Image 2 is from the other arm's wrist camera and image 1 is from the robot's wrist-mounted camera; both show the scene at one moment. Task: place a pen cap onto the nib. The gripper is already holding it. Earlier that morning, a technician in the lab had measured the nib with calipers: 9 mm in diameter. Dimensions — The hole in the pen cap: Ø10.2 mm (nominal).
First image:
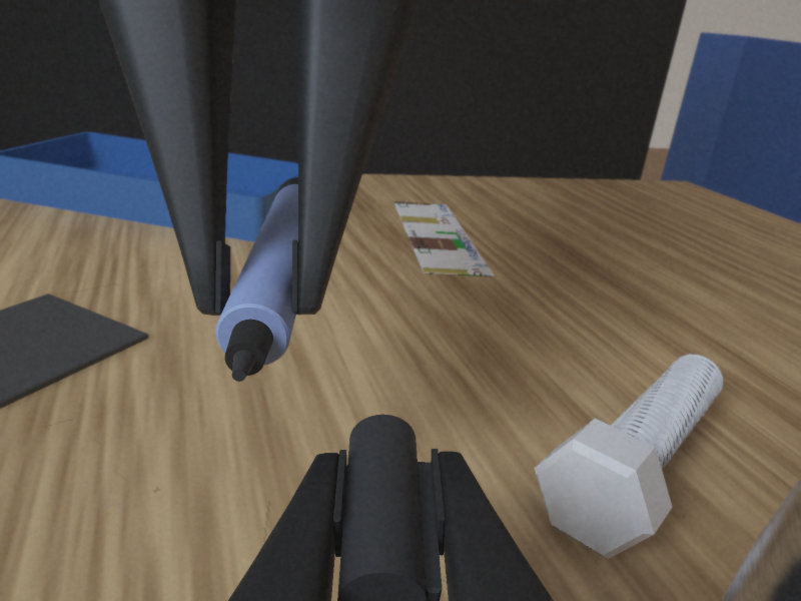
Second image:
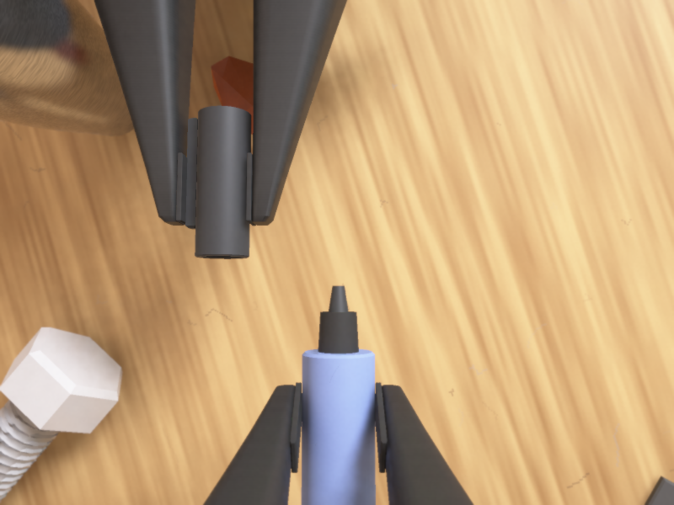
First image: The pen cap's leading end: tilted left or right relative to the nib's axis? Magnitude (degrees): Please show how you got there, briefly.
Leading end at (382, 439)
30 mm back along its center line: (382, 570)
If it were straight, that would be at (382, 570)
The difference has a component of 0.0 px left
At about 6.42 px/mm, that's 0.0 / 6.42 = 0.0 mm
Its back end leans asin(0.0 / 30) = 0° that way
Answer: 0 degrees
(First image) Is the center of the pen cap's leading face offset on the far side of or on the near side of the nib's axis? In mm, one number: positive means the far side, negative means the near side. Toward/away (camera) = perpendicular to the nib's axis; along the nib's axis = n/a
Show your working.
The first image: leading end at (382, 439), nib at (238, 375)
The second image: leading end at (222, 257), nib at (338, 285)
Let g be the gap along the axis, d the offset away from the first image's camera, and s the offset to the right in the first image
s ≈ 29.8 mm
In the first image it looks 3.6 mm out along the axis: 0.6 g + 0.78 d - 0.15 s = 3.6
In the second image it looks 6.9 mm out along the axis: 1.0 g - 0.02 d = 6.9
Solving: g = 7.0 mm, d = 5.0 mm
Answer: 5.0
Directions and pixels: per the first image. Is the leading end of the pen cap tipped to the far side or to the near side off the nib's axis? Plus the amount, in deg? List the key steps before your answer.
If it were straight, the pen cap would be seen about 41° from end-on
It's seen about 41° from end-on
Its back end leans 41 - 41 = 0°
Answer: 0 degrees
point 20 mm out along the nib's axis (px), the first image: (214, 444)
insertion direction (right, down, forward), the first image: [-0.02, -0.47, 0.88]
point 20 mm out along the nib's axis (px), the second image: (338, 197)
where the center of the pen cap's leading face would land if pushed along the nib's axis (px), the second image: (221, 286)
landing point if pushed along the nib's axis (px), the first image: (382, 416)
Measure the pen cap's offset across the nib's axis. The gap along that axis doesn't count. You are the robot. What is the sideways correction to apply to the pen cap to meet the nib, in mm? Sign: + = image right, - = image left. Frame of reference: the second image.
+26.9 mm
